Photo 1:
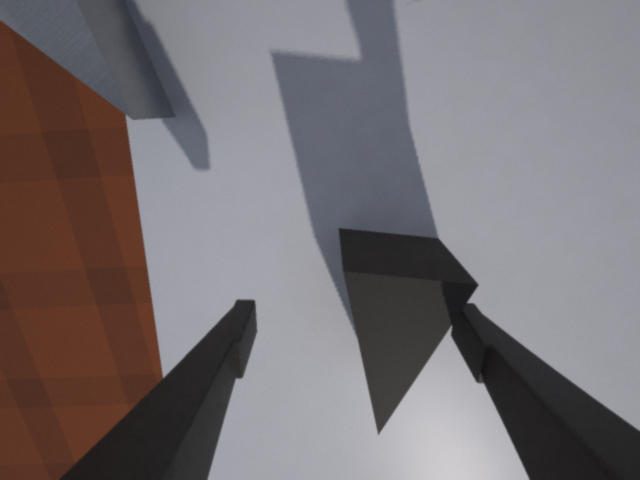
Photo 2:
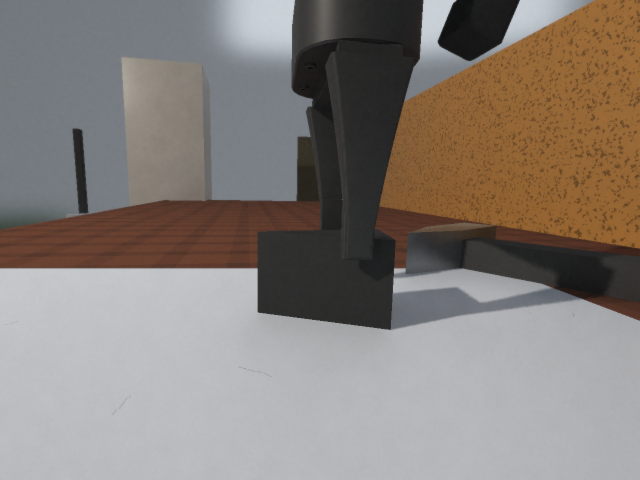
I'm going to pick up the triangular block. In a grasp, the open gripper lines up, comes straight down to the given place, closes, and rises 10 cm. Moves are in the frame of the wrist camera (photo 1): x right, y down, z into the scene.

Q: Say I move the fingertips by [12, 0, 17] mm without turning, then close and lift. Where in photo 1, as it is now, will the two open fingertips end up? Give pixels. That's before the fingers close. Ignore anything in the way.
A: [297, 306] and [468, 309]

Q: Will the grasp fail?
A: No.

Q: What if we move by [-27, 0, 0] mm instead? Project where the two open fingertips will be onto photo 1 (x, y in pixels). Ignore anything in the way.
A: [173, 316] and [368, 319]

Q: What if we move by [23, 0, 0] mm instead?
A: [327, 316] and [523, 319]
